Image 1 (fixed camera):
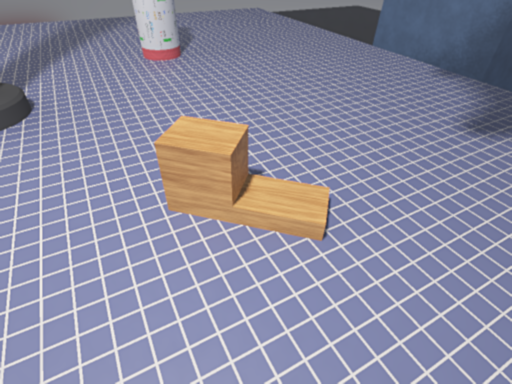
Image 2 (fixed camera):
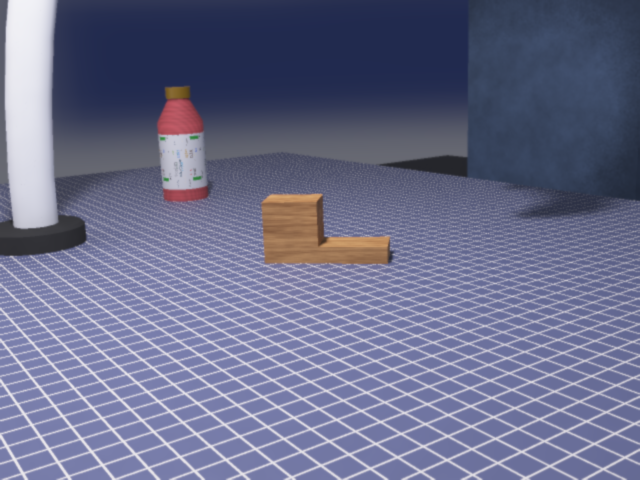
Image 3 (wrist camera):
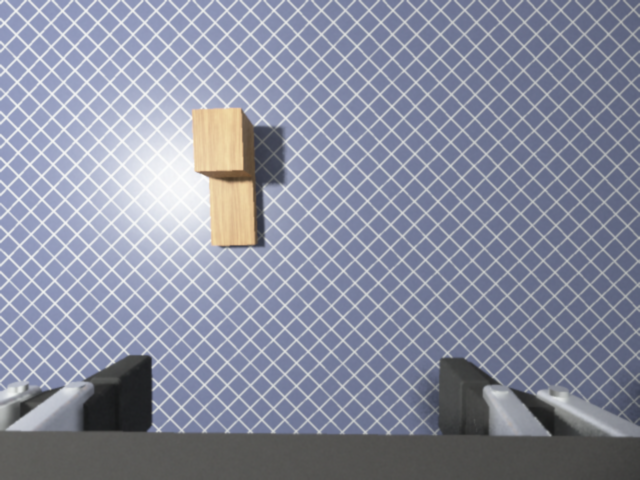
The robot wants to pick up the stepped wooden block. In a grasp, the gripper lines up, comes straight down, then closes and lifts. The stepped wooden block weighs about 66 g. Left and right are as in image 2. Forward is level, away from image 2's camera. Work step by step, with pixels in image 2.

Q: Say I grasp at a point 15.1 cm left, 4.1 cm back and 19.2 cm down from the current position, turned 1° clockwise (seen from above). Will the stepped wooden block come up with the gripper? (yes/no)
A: Open fingertips: [252, 246] and [283, 220]
Their height above the table: 2.2 cm
Way in: clear.
The fingers overlap it by 2.9 cm from their tips.
Width at the pads: 3.5 cm
Once gripped, the pads press on it head-on.
Weight: about 66 g
Center of mass: [309, 233], 3.3 cm horizontally from the middle of where it's gripped
The pads can hold that.
Answer: yes
